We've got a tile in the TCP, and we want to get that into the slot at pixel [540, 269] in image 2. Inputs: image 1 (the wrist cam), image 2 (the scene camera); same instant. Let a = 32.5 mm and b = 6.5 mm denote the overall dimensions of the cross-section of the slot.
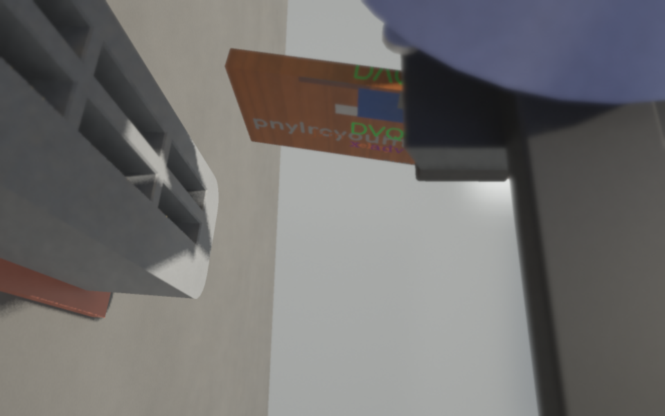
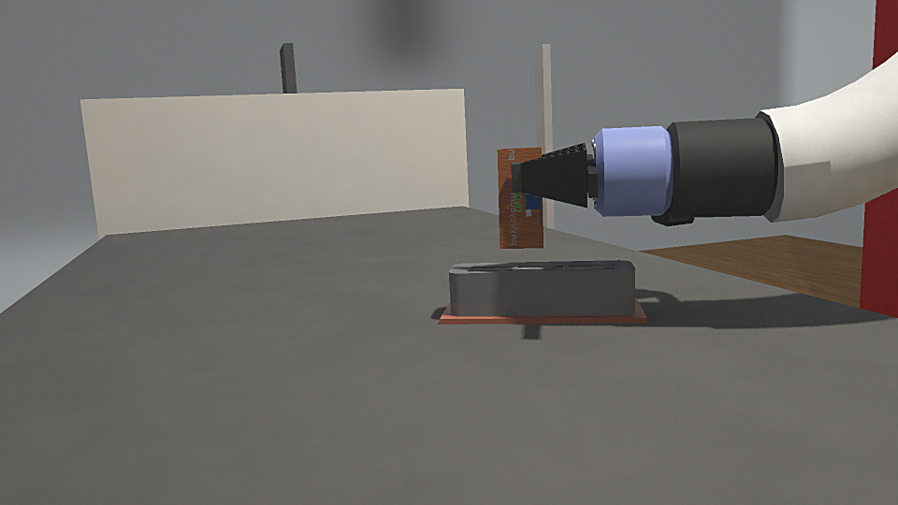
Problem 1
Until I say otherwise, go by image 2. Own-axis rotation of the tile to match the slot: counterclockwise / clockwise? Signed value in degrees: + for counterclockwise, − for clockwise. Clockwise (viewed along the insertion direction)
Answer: 2
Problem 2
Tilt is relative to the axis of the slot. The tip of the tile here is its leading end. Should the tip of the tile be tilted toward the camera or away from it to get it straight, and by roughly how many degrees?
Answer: Away from the camera, 5°
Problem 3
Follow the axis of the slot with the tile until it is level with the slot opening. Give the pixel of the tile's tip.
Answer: (522, 272)
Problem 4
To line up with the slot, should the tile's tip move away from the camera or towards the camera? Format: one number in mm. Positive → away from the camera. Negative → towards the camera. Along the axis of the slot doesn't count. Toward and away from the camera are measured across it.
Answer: 10.5
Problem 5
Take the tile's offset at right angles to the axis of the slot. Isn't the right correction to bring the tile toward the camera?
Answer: No
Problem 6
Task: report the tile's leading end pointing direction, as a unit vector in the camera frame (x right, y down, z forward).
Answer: [0.03, 1.00, 0.08]
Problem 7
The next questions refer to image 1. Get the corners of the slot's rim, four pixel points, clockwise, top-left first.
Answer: (103, 43), (166, 132), (161, 157), (95, 75)
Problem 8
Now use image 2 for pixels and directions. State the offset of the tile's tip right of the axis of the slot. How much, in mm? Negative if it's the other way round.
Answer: -12.8
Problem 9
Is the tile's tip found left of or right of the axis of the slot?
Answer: left
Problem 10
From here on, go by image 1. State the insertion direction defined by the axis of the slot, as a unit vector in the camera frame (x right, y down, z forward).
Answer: [-1.00, -0.07, 0.05]
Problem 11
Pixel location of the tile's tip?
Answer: (241, 99)
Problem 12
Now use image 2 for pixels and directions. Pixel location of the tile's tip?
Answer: (521, 248)
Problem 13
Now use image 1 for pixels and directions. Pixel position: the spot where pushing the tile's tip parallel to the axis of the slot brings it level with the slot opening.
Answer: (167, 95)
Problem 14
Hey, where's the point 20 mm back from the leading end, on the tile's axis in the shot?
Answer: (326, 111)
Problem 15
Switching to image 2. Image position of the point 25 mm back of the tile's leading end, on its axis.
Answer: (520, 213)
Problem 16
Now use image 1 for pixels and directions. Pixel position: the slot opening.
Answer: (136, 108)
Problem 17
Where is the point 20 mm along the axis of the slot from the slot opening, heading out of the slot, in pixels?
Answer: (233, 114)
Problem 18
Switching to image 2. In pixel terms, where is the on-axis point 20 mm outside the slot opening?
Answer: (539, 242)
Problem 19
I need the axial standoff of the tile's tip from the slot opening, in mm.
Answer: 17.5
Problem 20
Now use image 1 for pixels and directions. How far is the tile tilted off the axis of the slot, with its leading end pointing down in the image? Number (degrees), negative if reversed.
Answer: -5
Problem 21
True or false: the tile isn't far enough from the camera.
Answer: False
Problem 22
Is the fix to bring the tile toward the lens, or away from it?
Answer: Toward the lens, 16.3 mm.
